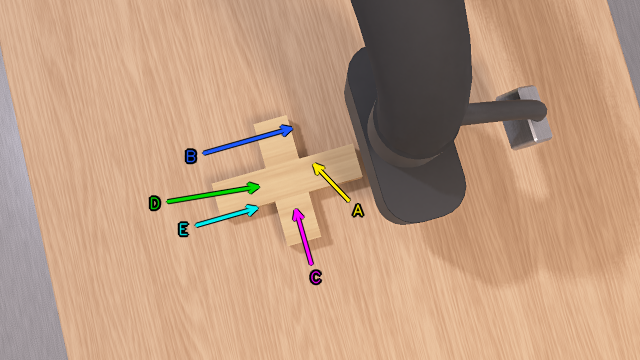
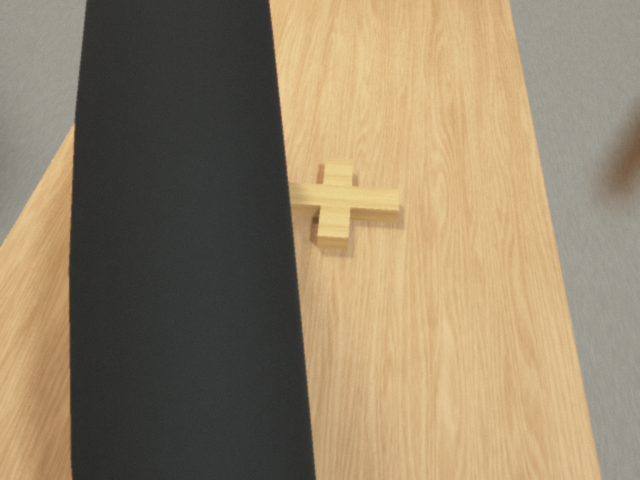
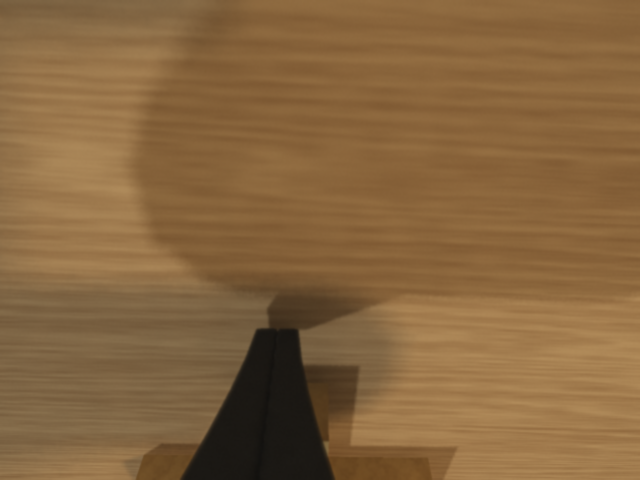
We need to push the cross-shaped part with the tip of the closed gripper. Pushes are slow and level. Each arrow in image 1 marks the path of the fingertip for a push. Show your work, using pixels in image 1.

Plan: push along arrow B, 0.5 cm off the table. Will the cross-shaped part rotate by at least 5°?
Center of mass: (287, 181)
Path: (204, 153) to (290, 128)
Looking along the push, its line passes 4.3 cm left of the center of mass.
Pushing on the left turns it clockwise.
Answer: Yes
